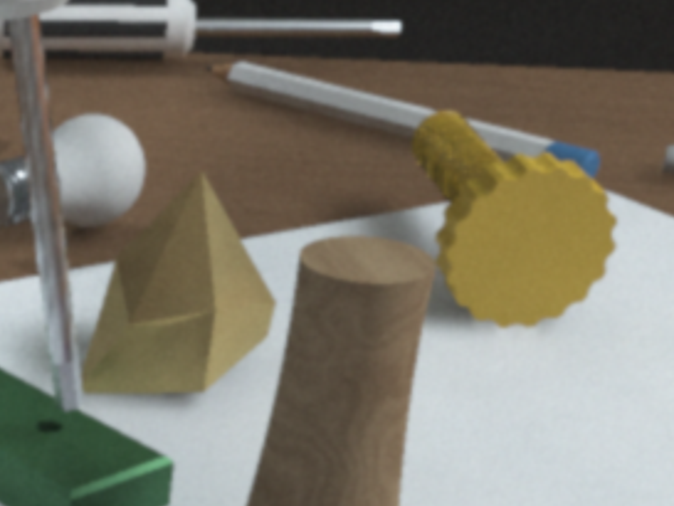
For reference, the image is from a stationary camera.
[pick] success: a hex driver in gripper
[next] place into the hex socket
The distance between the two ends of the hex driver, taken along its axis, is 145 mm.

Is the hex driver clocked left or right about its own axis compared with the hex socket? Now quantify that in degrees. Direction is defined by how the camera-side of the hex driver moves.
Unclear from this view: somewhere between 32 degrees left and 9 degrees right. A closer look or another angle would help.

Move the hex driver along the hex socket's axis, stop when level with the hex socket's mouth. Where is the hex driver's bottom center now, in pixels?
[67, 437]

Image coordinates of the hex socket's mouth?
[48, 426]

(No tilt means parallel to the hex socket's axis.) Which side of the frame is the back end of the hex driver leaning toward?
Left

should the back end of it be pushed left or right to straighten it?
right

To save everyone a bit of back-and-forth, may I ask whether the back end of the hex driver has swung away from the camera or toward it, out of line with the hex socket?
Away

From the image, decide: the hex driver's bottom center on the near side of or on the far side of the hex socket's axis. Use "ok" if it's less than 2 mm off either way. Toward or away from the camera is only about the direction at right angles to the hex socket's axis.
near side

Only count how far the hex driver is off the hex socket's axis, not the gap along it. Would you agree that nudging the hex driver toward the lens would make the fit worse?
Yes

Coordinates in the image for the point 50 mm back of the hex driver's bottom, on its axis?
[38, 145]

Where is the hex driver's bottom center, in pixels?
[69, 407]

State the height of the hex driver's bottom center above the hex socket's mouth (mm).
6.4 mm

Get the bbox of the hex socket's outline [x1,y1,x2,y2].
[34, 420, 63, 432]
